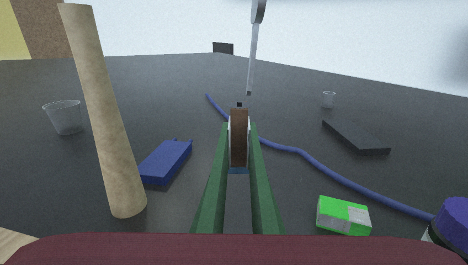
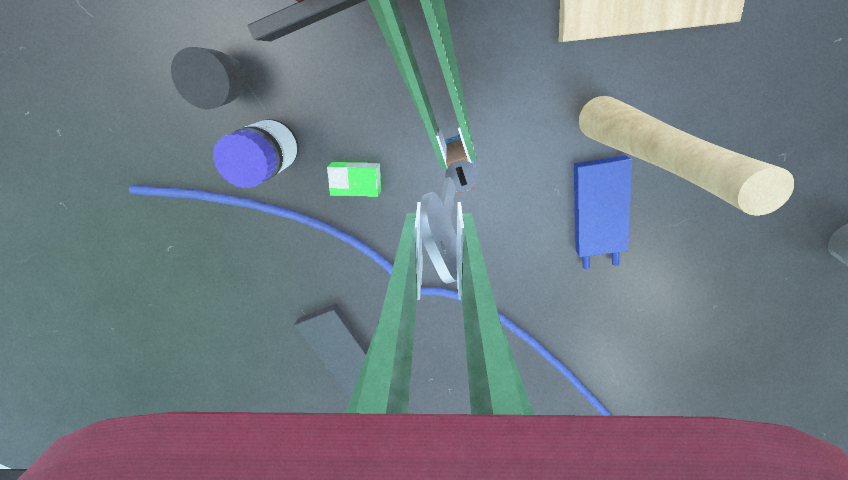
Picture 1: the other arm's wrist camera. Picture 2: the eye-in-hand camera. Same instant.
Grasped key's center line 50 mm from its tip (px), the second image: (439, 242)
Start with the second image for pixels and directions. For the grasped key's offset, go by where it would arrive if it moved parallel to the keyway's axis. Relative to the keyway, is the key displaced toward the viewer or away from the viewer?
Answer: Away from the viewer
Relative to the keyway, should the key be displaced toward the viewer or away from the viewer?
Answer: Toward the viewer
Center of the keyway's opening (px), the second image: (461, 176)
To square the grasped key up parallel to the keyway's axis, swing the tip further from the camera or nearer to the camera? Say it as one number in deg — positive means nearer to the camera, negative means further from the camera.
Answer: -1
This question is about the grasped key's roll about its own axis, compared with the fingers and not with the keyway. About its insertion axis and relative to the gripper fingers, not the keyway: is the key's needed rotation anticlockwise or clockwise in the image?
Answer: clockwise
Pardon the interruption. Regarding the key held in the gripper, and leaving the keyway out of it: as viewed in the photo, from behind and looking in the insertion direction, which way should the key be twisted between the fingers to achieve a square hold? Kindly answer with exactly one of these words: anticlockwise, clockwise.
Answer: clockwise
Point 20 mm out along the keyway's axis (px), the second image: (462, 193)
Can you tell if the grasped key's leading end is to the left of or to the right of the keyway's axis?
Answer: Left
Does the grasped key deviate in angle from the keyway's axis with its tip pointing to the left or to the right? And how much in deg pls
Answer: Right, 4 degrees
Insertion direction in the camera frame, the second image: [0.04, -0.45, 0.89]
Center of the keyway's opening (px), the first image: (239, 104)
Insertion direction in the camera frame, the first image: [-0.01, 0.92, 0.39]
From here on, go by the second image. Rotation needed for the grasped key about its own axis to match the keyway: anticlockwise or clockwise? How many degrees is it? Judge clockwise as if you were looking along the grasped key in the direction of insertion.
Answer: Clockwise, 4 degrees
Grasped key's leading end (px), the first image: (248, 95)
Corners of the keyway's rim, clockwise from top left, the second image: (455, 168), (461, 165), (467, 184), (461, 186)
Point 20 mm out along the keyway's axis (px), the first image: (239, 65)
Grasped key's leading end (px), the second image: (451, 183)
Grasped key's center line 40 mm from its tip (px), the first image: (257, 7)
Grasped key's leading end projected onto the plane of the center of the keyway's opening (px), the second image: (451, 179)
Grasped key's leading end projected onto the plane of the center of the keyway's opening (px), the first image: (247, 104)
